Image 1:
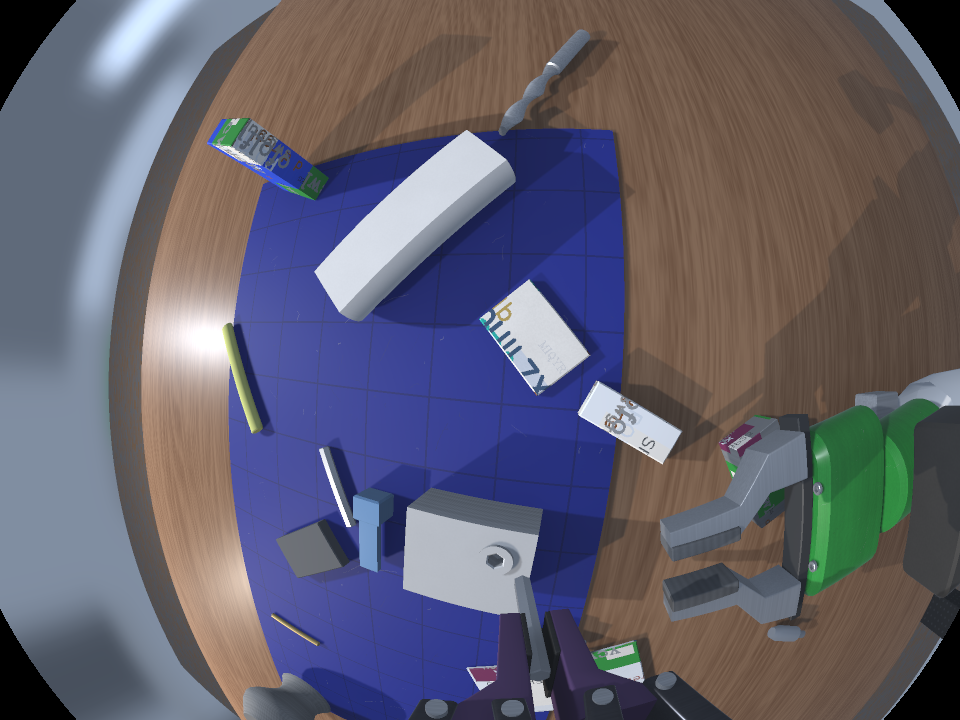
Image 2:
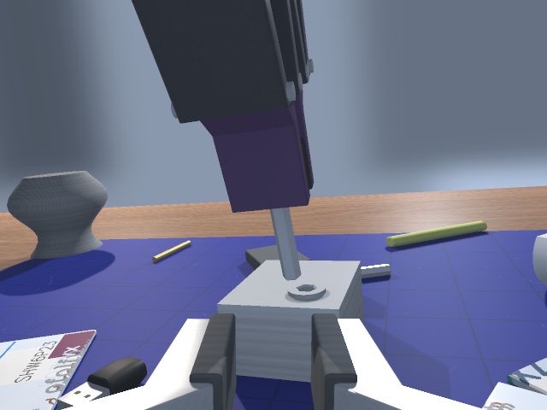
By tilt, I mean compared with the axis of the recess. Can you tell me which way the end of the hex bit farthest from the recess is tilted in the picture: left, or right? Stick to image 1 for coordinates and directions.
Right

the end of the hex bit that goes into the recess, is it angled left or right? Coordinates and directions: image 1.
left

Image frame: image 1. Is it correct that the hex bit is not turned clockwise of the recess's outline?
Yes

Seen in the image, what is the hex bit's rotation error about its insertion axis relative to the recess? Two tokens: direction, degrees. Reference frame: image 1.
anticlockwise 7

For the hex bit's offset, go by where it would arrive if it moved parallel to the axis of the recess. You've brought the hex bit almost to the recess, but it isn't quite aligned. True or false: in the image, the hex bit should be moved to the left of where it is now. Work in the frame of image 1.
True
